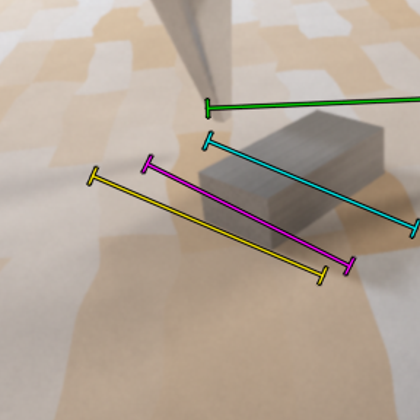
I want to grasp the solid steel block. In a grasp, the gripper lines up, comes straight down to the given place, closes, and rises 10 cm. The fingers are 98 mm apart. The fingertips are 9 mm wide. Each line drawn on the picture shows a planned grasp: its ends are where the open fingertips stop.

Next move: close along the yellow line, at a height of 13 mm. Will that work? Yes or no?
No
